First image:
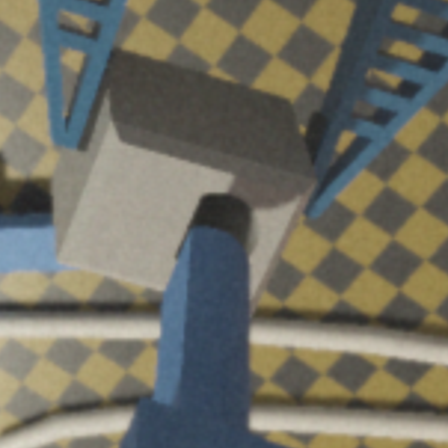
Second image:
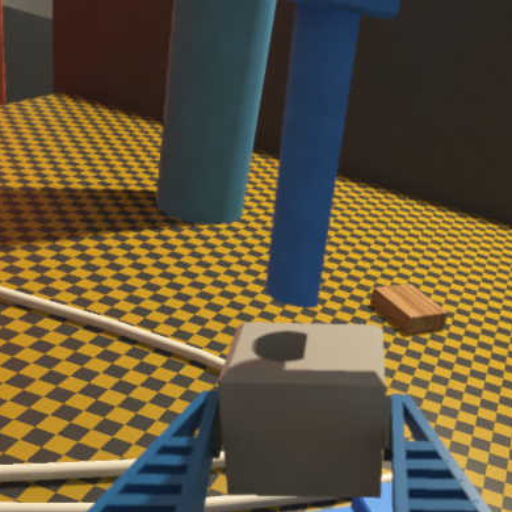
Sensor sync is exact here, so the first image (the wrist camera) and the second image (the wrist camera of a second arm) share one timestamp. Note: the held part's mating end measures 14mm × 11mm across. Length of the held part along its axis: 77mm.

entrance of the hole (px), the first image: (213, 233)
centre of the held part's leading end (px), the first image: (202, 269)
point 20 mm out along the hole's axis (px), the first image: (228, 304)
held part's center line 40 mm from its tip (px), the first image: (194, 419)
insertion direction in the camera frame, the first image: [-0.02, -0.56, 0.83]
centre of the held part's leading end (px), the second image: (299, 292)
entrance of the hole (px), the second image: (285, 345)
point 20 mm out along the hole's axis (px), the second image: (282, 256)
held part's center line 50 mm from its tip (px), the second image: (334, 27)
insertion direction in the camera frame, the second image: [-0.02, 0.87, 0.49]
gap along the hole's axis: 12.5 mm
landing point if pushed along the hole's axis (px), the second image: (300, 346)
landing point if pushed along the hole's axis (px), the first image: (194, 226)

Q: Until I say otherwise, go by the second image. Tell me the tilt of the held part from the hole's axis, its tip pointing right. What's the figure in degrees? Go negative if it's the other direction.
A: -8

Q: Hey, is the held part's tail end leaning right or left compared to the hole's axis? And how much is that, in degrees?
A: right, 8 deg

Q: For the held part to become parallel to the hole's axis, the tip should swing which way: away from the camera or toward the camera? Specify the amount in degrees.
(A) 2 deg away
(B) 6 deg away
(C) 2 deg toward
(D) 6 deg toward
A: C

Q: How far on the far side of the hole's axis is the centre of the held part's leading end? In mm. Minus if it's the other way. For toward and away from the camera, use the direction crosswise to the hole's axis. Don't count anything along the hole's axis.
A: -0.6

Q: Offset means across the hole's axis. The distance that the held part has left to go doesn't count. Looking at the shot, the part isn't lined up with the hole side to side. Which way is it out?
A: Right

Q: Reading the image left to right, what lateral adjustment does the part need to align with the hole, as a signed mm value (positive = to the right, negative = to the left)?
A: -3.3 mm
